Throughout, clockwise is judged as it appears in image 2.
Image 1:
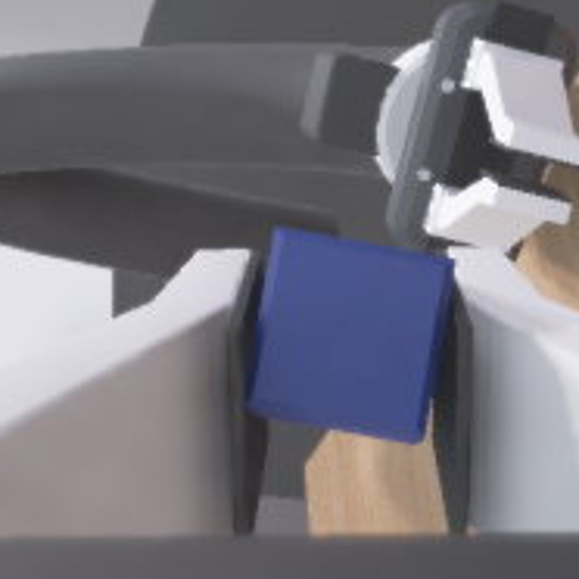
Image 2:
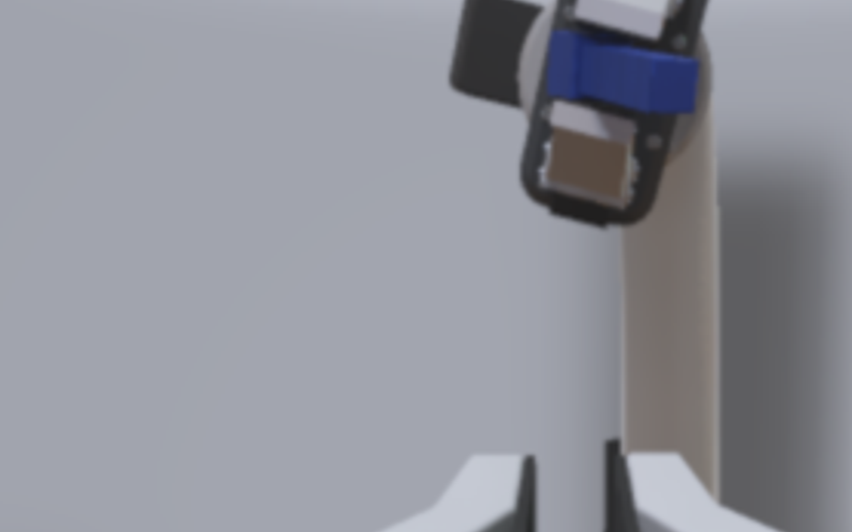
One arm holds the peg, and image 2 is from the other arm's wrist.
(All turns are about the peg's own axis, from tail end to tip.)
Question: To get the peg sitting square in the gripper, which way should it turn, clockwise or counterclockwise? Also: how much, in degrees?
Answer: 11° clockwise

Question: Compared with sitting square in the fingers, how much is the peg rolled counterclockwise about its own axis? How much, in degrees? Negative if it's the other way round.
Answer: 11
